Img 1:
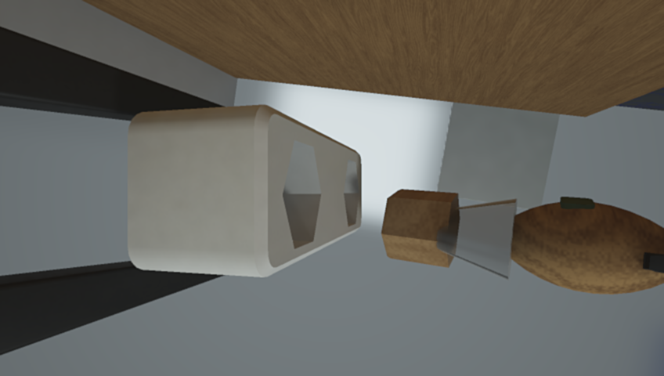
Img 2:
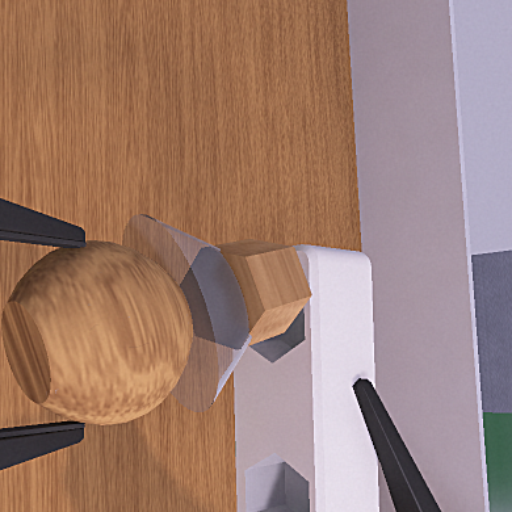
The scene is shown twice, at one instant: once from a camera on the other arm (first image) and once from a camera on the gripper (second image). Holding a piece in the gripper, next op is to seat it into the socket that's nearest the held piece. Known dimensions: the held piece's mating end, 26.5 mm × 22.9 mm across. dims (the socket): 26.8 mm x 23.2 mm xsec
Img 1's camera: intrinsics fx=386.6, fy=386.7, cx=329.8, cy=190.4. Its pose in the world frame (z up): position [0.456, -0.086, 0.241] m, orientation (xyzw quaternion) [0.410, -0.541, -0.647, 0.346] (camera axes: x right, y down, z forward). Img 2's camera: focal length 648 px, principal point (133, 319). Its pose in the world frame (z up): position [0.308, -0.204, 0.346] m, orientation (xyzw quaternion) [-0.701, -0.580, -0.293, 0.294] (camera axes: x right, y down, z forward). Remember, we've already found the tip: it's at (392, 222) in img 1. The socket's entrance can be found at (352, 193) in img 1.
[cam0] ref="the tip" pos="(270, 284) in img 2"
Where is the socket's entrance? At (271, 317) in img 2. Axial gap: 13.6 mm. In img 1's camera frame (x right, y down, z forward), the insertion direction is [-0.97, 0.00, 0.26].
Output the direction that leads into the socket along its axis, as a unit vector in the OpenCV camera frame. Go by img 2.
[0.78, 0.01, 0.63]
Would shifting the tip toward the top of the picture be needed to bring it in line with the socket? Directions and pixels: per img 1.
Yes
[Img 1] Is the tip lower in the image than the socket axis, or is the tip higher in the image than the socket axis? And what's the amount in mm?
Lower, 10.6 mm
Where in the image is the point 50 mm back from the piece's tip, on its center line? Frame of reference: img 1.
(546, 240)
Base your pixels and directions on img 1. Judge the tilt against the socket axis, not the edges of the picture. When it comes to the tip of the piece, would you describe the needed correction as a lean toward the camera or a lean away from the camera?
Toward
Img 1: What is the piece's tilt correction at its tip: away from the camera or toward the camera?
The tip needs 12° toward the camera.
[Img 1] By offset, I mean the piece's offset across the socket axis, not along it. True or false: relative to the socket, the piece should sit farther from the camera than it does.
False
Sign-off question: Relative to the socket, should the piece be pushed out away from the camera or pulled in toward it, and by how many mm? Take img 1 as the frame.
In toward the camera, 8.7 mm
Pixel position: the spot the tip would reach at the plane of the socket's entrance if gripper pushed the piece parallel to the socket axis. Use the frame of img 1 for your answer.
(356, 221)
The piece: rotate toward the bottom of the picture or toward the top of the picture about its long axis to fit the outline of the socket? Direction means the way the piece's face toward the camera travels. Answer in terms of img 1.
Up
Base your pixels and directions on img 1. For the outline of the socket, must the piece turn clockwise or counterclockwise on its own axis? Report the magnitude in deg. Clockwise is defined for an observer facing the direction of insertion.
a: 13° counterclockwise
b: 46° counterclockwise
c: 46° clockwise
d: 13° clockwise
d
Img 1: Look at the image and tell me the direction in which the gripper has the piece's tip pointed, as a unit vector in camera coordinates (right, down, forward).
[-0.89, -0.08, 0.45]
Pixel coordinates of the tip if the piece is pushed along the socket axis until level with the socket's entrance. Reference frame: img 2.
(301, 286)
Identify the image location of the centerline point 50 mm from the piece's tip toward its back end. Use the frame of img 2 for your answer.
(138, 321)
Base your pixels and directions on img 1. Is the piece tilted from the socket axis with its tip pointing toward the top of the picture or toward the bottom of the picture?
Up
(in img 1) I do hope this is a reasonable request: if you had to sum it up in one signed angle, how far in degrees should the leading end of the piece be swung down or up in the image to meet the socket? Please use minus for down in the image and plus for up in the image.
-5°
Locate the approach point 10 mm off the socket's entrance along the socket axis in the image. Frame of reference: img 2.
(248, 317)
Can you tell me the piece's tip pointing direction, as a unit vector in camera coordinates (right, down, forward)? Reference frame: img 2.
[0.71, -0.19, 0.68]
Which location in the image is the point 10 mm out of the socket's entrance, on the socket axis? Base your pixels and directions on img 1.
(379, 193)
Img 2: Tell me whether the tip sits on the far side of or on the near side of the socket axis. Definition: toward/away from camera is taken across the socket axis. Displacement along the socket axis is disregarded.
Near side
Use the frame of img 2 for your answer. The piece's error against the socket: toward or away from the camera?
Toward
